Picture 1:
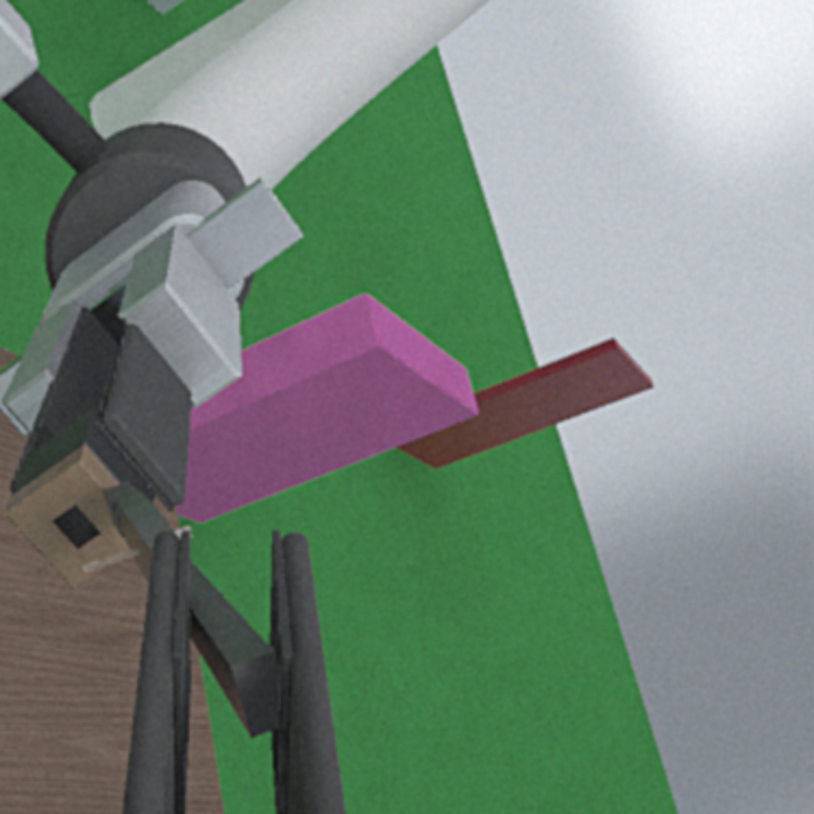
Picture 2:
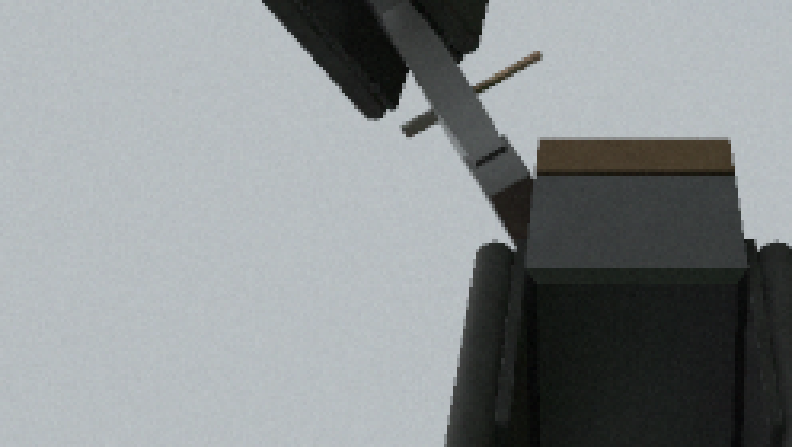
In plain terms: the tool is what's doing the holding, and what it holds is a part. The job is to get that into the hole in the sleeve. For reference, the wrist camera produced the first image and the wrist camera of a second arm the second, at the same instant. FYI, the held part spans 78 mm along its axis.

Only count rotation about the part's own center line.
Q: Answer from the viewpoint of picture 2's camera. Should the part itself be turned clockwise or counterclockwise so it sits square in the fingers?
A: counterclockwise
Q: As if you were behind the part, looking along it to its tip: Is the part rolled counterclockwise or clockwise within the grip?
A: counterclockwise
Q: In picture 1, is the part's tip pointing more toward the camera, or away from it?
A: away
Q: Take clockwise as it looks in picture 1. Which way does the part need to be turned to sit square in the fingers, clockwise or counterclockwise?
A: clockwise
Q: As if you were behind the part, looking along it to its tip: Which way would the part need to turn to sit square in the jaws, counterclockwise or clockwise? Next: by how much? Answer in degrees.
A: clockwise, 15°
